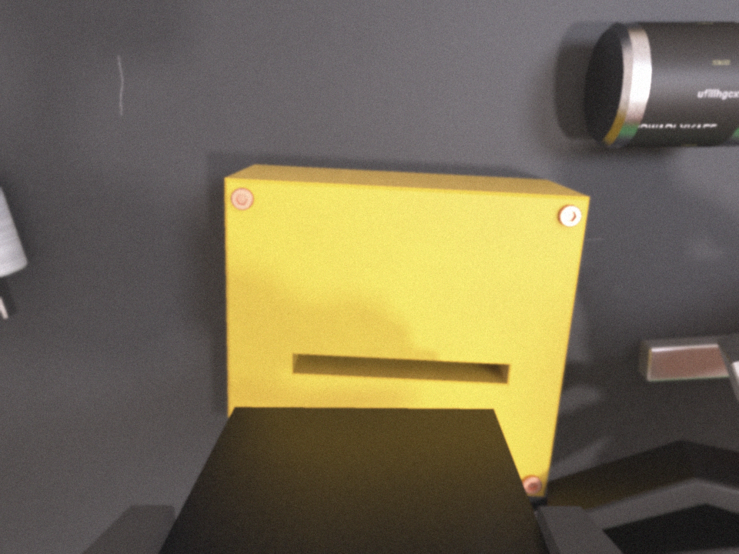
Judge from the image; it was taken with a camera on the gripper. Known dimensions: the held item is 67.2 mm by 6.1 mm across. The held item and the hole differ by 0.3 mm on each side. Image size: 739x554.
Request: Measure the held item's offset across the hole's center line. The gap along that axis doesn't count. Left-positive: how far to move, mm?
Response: -11 mm
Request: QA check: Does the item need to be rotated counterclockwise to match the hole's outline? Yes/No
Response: No
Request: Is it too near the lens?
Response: Yes
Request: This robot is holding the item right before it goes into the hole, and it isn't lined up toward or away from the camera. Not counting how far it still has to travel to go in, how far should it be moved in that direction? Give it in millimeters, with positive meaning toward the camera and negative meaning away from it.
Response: -1 mm
